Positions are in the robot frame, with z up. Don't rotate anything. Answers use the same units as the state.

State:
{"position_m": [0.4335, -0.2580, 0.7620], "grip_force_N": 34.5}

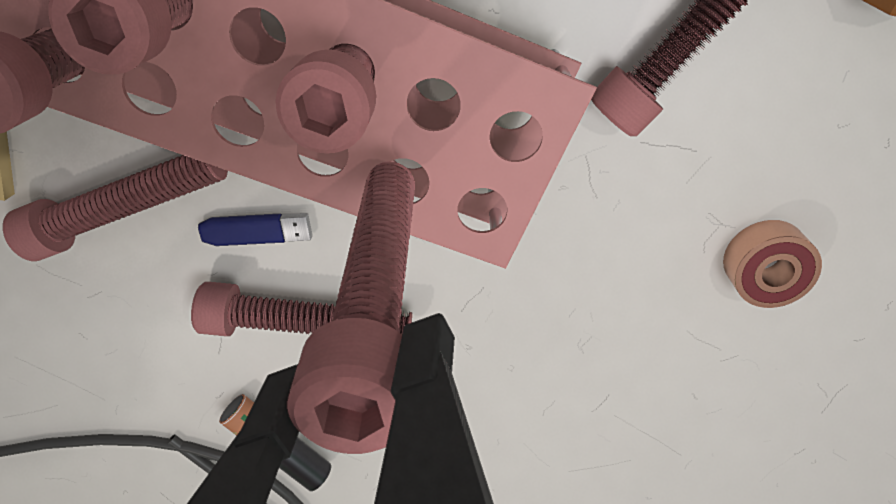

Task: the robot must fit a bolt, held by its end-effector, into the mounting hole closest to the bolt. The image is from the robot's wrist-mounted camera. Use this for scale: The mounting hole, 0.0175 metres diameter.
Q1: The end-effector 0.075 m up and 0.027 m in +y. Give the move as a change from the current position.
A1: [0.0000, 0.0270, 0.0750]
